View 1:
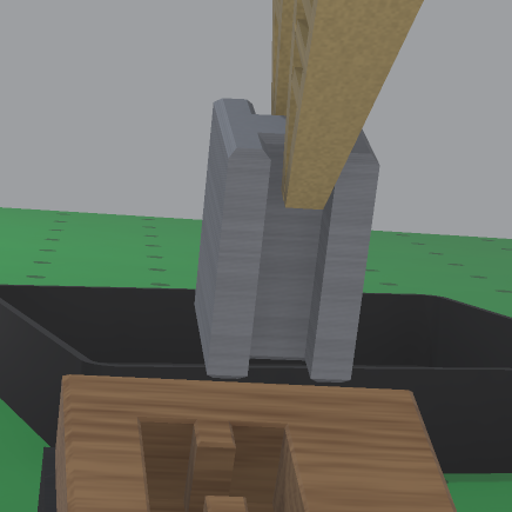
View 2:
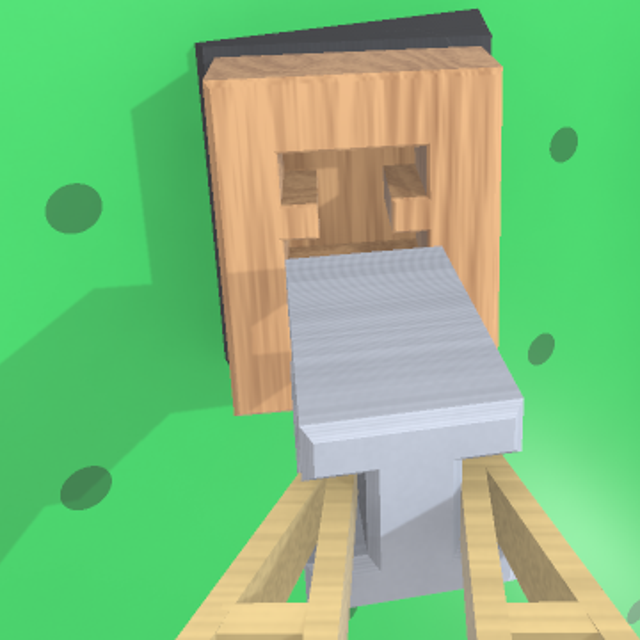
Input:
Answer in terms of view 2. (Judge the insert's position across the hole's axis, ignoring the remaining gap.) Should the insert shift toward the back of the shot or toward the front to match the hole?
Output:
Toward the front
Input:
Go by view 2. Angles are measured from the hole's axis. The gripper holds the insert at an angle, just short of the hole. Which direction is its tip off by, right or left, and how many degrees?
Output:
Left, 4 degrees
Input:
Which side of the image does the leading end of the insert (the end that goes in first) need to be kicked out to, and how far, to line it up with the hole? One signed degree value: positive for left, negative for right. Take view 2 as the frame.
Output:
-4°
